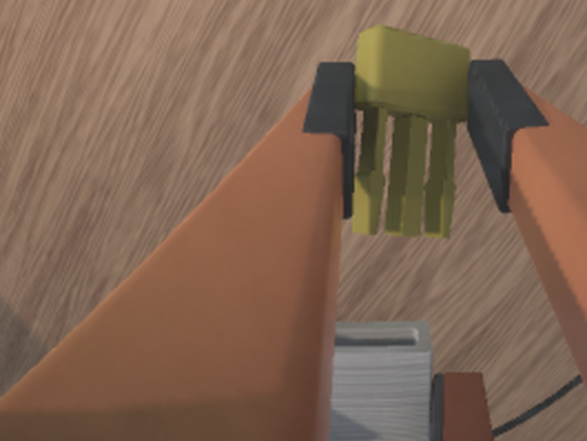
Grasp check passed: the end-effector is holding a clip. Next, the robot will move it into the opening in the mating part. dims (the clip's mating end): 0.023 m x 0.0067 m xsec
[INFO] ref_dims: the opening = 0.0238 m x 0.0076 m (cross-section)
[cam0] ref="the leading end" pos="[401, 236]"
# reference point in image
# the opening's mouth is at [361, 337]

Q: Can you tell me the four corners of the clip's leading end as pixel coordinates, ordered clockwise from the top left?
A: [351, 232], [431, 237], [450, 238], [368, 234]
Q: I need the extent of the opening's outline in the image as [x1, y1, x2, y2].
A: [303, 326, 419, 345]
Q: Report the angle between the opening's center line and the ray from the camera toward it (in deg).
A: 56°
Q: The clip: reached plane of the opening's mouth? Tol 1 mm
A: no
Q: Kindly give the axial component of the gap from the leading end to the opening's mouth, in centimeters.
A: 2.28 cm
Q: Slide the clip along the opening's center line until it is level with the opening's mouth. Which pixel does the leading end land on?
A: [401, 322]
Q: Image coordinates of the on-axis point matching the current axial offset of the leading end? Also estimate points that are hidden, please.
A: [359, 248]
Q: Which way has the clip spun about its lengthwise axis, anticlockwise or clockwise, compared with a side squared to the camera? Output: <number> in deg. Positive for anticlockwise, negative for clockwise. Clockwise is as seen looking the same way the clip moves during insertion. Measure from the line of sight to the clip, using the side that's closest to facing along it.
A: 35
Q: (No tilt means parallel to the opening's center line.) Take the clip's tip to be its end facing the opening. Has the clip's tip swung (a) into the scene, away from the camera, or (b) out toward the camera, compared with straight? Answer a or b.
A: b
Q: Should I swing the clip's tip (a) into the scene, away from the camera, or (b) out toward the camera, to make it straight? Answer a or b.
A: a
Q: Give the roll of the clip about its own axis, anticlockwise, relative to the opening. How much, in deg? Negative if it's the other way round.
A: 31
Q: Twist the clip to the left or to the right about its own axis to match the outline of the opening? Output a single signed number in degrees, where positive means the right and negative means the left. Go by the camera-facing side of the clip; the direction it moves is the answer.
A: -31
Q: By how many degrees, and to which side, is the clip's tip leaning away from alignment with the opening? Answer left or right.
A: 5 degrees, left
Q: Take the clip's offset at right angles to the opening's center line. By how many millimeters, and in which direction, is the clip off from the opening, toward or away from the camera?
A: 6.0 mm away from the camera
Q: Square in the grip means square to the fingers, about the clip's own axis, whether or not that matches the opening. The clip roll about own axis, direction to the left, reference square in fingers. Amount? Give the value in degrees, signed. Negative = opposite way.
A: -32
